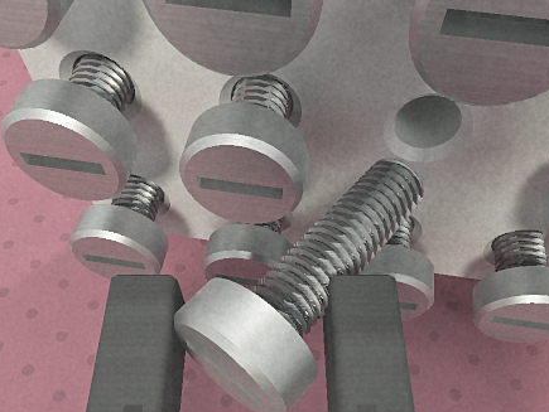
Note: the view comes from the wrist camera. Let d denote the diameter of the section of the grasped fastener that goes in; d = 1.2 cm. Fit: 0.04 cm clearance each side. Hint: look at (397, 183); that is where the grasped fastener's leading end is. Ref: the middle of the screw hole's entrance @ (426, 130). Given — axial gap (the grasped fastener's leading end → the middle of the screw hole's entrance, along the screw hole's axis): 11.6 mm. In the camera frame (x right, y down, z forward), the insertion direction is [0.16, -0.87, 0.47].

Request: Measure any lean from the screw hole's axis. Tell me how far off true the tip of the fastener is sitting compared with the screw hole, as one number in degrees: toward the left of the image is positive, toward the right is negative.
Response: -28.7°
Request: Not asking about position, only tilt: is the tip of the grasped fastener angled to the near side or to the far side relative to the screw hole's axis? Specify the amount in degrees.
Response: 8.5° to the far side
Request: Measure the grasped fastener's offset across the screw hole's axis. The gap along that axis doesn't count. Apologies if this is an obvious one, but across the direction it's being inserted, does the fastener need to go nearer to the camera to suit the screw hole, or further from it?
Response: nearer
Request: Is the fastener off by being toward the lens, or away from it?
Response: Away from the lens, 2.2 mm.
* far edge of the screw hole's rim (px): (425, 154)
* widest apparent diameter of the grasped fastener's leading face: 60 px
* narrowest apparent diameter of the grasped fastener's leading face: 43 px
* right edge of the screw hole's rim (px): (461, 128)
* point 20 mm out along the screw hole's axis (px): (425, 209)
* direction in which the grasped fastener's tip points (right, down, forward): [0.63, -0.67, 0.38]
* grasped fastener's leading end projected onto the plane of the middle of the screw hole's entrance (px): (399, 140)
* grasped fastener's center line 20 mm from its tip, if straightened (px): (392, 270)
